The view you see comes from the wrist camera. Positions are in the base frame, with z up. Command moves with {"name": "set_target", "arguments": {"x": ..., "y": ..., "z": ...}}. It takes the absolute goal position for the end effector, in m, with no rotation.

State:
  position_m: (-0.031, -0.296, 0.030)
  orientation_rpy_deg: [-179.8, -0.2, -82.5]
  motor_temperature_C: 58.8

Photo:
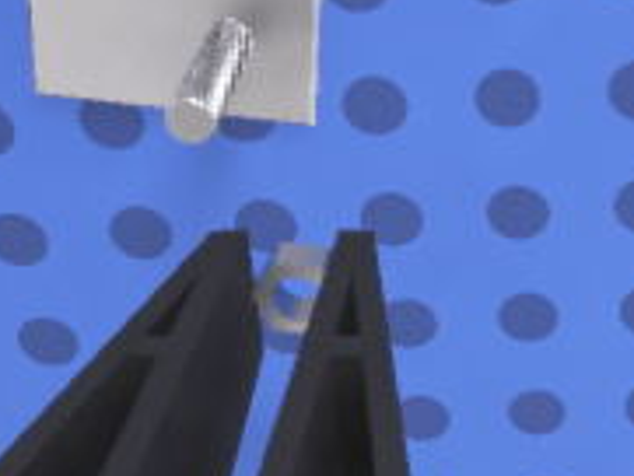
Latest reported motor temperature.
58.8 C
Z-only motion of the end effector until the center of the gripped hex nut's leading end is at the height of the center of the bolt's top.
{"name": "set_target", "arguments": {"x": -0.031, "y": -0.296, "z": 0.029}}
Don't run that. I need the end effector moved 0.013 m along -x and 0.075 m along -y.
{"name": "set_target", "arguments": {"x": -0.044, "y": -0.371, "z": 0.030}}
